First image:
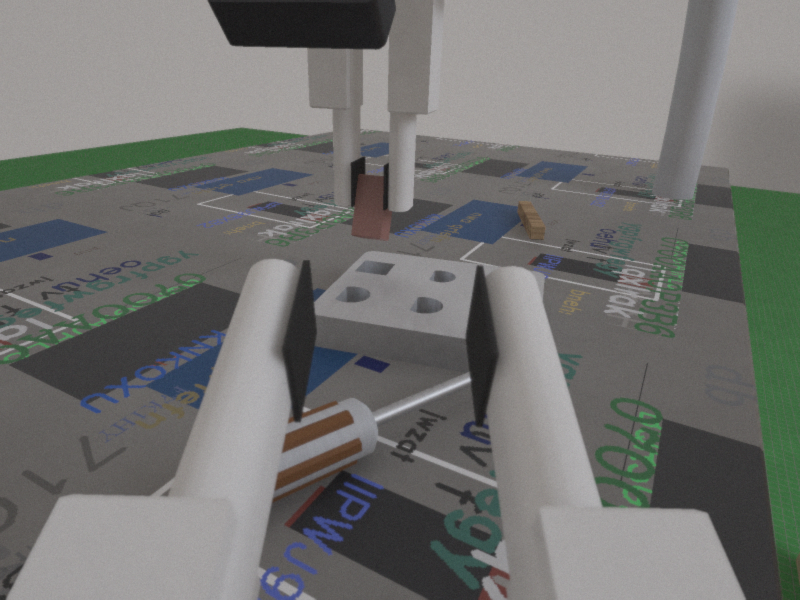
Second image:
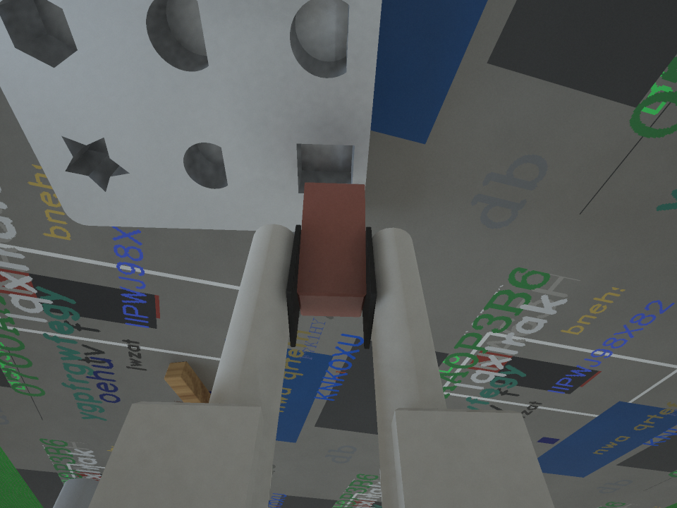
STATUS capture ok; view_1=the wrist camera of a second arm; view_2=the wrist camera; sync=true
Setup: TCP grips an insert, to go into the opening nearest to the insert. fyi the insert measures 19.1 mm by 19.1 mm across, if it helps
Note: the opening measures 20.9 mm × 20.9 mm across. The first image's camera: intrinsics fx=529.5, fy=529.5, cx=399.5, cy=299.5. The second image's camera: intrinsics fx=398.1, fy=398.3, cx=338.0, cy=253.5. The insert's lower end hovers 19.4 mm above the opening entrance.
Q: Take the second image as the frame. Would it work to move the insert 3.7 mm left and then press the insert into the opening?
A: Not yet. Tilt the insert's tail end 22 degrees closer to the camera, pivoting on its tip. Then make that move, and guide it straight in.

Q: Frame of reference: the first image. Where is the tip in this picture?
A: [370, 238]

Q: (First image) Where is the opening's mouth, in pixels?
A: [375, 267]

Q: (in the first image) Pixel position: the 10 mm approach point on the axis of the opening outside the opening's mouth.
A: [375, 253]

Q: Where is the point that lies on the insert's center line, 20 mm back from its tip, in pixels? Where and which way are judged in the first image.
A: [374, 207]

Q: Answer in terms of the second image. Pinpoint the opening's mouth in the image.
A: [325, 170]

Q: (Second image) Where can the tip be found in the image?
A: [334, 199]

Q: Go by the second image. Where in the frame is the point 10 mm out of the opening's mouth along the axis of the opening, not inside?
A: [324, 184]

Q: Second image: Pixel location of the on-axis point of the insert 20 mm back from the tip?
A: [332, 251]

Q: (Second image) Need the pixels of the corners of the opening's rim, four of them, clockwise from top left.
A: [296, 143], [354, 145], [351, 195], [298, 193]

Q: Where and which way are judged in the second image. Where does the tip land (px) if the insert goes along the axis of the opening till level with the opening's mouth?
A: [335, 170]

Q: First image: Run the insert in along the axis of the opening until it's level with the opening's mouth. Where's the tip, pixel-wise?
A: [369, 266]
